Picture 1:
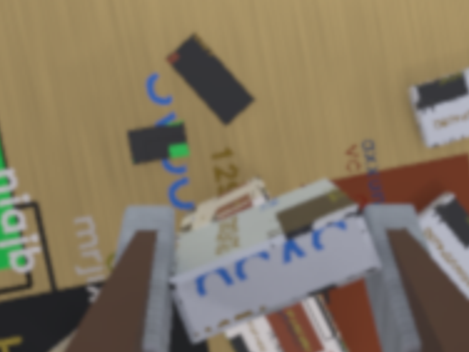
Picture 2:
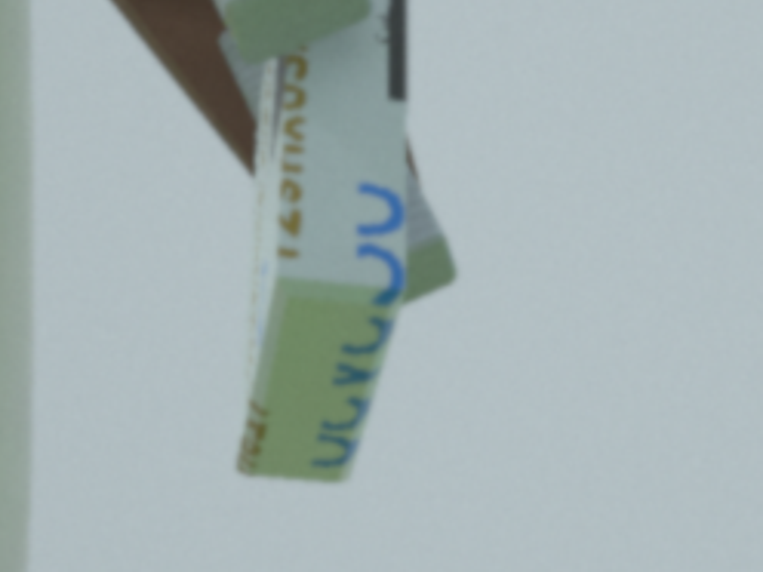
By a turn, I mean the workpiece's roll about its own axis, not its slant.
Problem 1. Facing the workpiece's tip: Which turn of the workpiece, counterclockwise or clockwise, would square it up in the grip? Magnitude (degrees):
counterclockwise, 21.4°
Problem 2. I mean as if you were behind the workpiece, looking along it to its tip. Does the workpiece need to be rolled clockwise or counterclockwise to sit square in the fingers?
clockwise
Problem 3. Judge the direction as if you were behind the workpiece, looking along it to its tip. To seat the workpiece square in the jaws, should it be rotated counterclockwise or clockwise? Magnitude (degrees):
clockwise, 21.4°
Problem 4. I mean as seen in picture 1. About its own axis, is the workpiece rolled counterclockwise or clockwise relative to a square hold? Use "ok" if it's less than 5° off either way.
counterclockwise
